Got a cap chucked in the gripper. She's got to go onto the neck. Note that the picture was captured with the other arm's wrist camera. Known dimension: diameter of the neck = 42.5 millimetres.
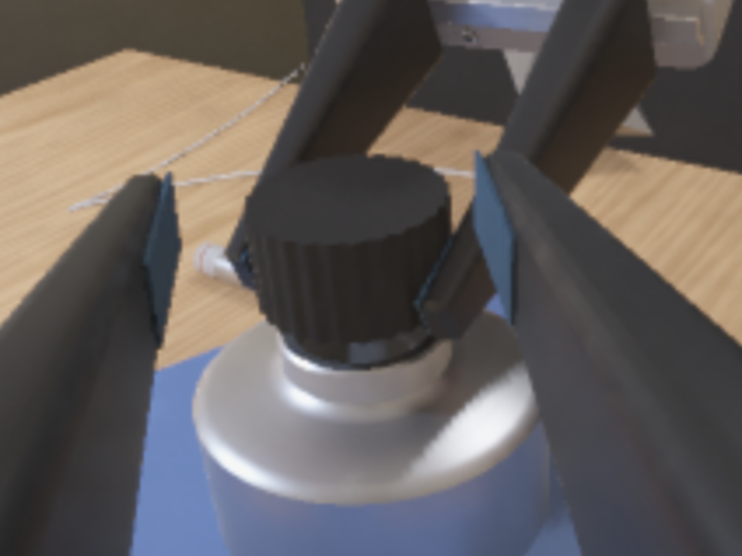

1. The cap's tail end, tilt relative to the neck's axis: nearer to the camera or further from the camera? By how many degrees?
0°

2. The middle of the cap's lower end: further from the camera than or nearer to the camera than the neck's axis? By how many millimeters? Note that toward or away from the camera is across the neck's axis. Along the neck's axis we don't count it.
Nearer, 0.5 mm

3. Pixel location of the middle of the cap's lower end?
[356, 289]

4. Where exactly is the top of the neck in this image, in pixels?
[363, 323]

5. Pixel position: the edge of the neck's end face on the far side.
[358, 281]

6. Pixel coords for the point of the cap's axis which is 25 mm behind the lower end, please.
[346, 196]

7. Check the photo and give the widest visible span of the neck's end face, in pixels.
166 px

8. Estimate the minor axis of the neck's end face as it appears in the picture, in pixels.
88 px

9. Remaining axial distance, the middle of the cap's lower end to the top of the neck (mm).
10.1 mm

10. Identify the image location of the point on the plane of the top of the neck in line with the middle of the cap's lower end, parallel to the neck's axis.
[360, 324]

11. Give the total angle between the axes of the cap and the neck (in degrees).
0°

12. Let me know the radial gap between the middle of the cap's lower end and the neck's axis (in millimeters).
0.8 mm
